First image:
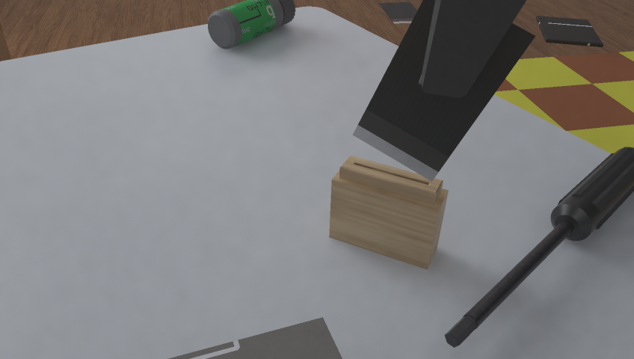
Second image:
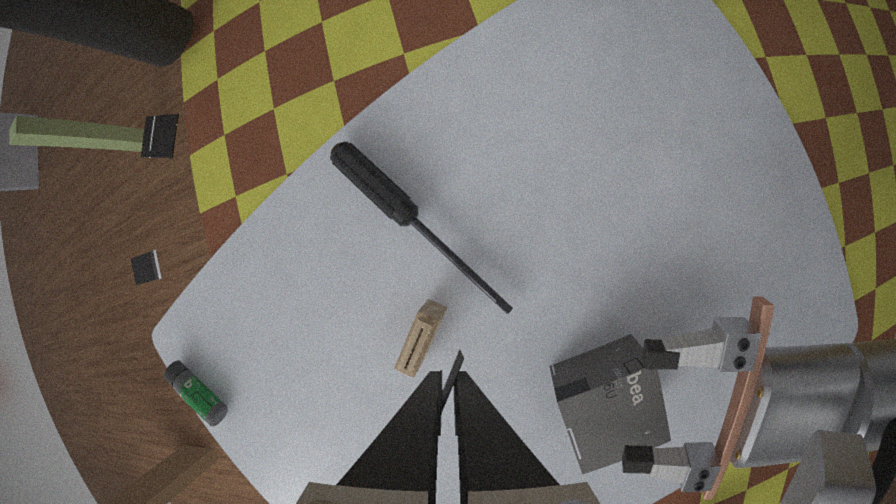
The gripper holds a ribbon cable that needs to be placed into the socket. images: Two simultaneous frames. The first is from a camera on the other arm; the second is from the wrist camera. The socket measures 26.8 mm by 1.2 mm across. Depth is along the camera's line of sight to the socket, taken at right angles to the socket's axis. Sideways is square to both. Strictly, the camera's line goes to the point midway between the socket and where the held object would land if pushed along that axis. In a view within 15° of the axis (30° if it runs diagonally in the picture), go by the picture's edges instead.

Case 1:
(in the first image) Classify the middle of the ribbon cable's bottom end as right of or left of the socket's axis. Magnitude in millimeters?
left, 0.2 mm
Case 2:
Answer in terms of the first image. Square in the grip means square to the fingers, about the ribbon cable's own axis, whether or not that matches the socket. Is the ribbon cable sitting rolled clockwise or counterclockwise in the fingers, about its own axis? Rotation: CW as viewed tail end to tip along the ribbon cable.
clockwise
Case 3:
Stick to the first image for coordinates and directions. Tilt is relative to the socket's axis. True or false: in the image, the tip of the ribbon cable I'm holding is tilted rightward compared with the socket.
False
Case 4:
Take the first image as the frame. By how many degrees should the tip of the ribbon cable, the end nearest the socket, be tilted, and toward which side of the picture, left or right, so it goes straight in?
20° to the right
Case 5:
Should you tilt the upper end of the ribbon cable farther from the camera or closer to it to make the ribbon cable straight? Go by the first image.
farther
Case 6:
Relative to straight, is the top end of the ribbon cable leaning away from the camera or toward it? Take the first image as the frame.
It leans 7 degrees toward the camera.
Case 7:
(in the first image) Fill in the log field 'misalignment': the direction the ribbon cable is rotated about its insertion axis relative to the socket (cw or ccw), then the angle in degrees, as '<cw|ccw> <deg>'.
ccw 3
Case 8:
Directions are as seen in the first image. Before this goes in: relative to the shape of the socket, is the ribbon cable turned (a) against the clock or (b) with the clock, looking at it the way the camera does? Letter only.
a
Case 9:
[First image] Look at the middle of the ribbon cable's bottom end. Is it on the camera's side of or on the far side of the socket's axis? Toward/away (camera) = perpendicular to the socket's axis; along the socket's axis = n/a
camera's side
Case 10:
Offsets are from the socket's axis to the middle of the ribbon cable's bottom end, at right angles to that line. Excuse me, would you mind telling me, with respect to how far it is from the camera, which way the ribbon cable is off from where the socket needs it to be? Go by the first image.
Too near the camera
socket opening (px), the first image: x=390, y=173
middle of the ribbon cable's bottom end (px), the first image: x=392, y=157
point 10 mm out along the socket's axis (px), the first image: x=393, y=148
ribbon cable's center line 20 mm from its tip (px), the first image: x=424, y=104
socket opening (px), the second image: x=413, y=349
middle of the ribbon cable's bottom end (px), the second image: x=449, y=374
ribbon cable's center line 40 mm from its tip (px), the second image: x=449, y=387
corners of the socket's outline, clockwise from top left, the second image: x=421, y=327, x=423, y=328, x=406, y=369, x=404, y=368
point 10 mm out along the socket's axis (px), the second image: x=408, y=356
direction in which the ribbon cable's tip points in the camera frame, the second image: [0.00, 0.19, 0.98]
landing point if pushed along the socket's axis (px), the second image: x=455, y=357
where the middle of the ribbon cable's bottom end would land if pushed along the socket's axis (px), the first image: x=385, y=214
